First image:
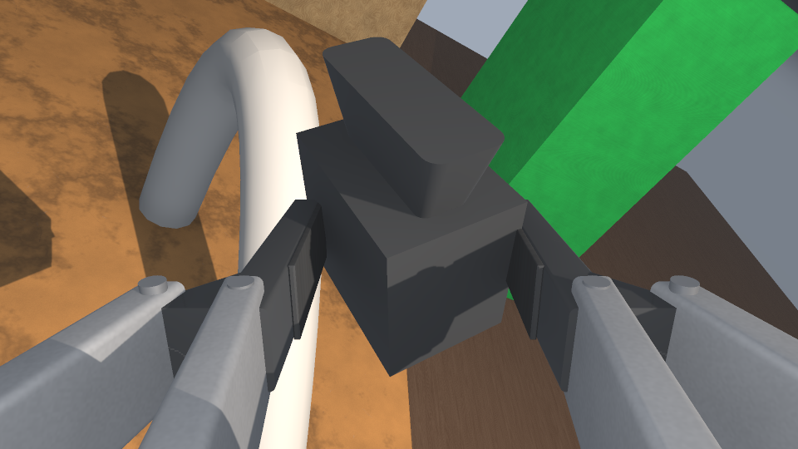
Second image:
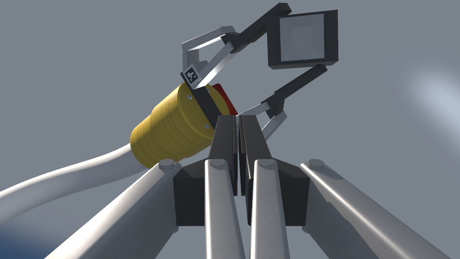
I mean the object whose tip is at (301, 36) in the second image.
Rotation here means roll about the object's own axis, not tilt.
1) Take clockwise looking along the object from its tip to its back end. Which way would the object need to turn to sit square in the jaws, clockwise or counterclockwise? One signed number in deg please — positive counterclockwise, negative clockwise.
+29
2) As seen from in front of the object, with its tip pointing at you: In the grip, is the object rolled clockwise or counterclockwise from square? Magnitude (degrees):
Clockwise, 29°
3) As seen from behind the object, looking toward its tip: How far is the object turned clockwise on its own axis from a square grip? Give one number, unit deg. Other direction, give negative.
-29
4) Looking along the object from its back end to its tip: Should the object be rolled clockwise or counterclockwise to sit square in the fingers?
Clockwise
